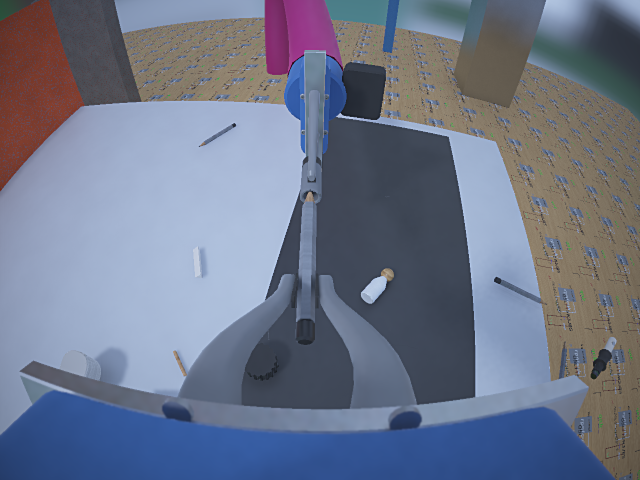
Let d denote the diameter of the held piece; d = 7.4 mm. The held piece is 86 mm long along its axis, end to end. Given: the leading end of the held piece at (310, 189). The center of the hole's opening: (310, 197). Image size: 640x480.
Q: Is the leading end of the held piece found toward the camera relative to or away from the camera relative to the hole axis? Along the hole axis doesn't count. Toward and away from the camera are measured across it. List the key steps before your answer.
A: Leading end at (310, 189), hole at (310, 197)
Gap along the axis ≈ 4.6 mm
Pushed straight in, it lands at (310, 184)
Its miss has a component of 13.1 px toward the camera
Scale that way ≈ 1.33 px/mm
Offset = 13.1 / 1.33 = 9.8 mm
Answer: Toward
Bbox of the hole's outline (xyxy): [303, 191, 318, 202]
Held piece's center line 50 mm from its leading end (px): (307, 264)
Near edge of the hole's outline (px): (310, 191)
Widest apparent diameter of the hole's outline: 15 px
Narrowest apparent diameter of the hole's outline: 11 px
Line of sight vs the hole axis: 42°
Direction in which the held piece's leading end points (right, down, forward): [0.00, -0.76, 0.64]
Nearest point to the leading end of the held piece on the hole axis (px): (310, 202)
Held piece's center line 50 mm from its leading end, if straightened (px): (307, 264)
